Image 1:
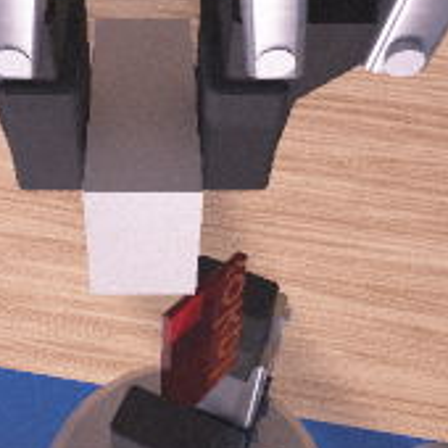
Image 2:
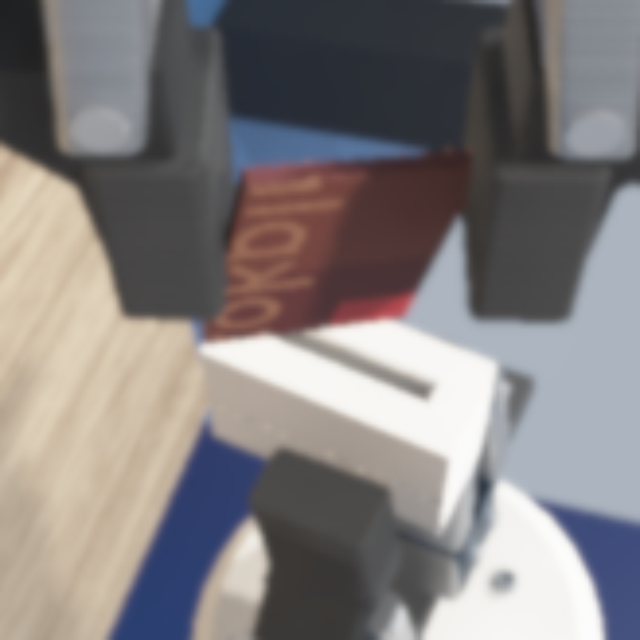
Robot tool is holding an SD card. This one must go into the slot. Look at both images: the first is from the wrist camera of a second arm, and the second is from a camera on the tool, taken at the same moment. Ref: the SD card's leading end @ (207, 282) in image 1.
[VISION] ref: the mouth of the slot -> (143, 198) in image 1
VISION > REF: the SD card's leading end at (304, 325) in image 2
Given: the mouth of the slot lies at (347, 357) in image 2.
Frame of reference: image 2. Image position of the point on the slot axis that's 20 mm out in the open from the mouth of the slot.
(348, 271)
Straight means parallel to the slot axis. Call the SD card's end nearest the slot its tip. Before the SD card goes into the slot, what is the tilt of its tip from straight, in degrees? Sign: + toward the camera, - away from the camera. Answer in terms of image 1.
-14°
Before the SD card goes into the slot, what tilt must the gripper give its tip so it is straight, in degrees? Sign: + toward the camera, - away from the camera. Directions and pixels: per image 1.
+14°
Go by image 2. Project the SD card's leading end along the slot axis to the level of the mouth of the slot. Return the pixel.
(308, 428)
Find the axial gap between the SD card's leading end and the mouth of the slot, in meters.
0.0245 m
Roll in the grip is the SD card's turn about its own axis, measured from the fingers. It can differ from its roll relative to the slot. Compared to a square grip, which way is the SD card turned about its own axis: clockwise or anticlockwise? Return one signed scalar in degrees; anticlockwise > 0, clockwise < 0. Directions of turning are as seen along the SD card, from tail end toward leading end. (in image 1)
15
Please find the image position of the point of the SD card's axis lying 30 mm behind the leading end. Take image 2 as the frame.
(363, 177)
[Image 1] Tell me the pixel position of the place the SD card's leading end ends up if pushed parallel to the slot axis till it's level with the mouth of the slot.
(215, 200)
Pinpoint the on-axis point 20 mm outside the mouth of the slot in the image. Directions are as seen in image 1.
(143, 267)
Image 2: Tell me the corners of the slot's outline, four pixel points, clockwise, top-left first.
(273, 317), (434, 383), (425, 399), (263, 332)
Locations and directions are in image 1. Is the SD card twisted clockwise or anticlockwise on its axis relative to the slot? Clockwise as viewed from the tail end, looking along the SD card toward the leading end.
anticlockwise
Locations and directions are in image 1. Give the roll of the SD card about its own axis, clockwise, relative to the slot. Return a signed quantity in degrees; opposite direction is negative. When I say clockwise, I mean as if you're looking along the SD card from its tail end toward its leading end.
-41
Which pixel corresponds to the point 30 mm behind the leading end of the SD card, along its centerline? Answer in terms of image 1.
(199, 389)
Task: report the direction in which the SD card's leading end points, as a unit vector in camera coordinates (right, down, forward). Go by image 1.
[0.01, -0.85, -0.53]
